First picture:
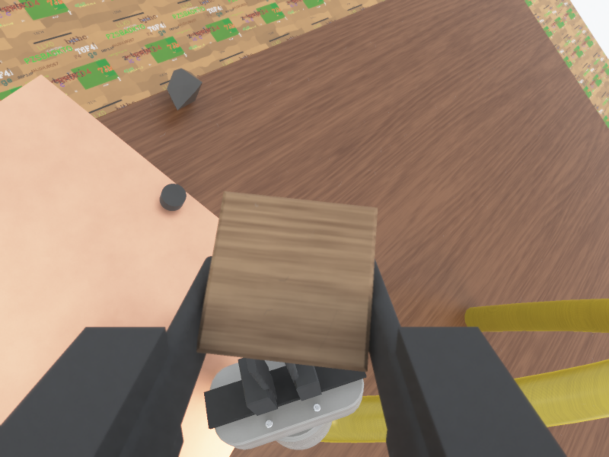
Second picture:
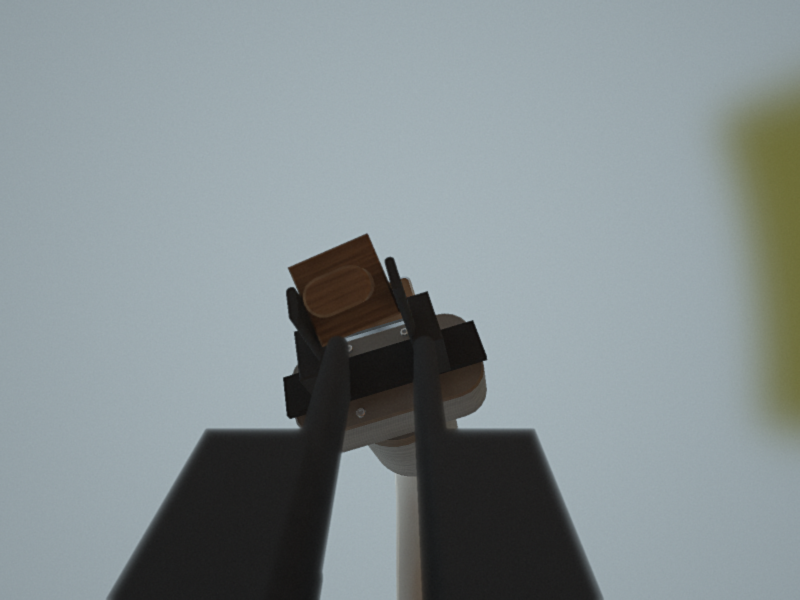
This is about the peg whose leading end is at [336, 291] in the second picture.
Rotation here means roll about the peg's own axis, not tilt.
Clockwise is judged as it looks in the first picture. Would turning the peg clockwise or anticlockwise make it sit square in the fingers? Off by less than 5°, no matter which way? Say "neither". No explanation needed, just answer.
Anticlockwise
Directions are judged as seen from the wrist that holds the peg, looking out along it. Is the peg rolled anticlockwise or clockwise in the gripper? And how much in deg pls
6.3° clockwise
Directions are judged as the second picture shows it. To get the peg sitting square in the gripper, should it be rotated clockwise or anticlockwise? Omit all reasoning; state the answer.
Clockwise
